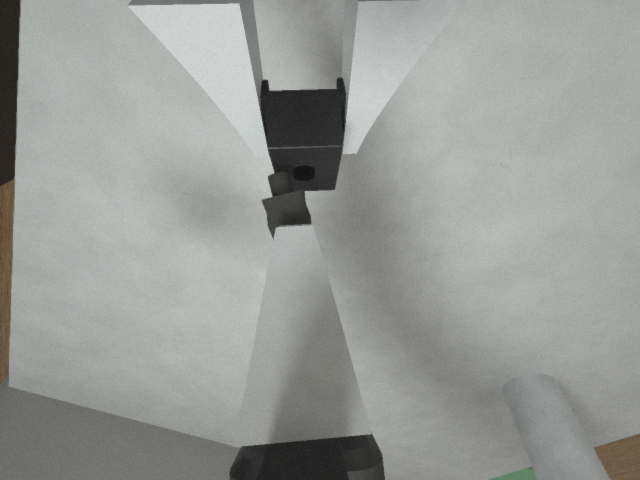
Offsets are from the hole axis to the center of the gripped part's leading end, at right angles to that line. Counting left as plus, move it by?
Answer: -9 mm
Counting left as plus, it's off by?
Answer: 9 mm
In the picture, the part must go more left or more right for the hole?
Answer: More right
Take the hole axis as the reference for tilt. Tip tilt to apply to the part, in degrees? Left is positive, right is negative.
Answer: -12°
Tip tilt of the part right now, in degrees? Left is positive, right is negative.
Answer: +12°
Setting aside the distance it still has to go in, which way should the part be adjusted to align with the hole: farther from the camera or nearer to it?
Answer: Farther
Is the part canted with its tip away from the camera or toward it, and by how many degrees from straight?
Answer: Tip toward the camera, 13°
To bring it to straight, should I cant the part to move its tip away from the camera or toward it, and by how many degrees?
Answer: Tip away from the camera, 13°
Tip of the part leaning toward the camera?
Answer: Yes
